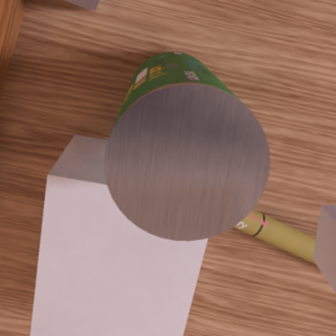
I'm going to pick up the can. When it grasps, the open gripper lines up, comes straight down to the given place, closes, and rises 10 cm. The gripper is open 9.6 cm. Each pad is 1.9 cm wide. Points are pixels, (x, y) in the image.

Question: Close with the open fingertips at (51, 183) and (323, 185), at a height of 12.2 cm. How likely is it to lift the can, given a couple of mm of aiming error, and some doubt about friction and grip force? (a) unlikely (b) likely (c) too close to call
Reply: b
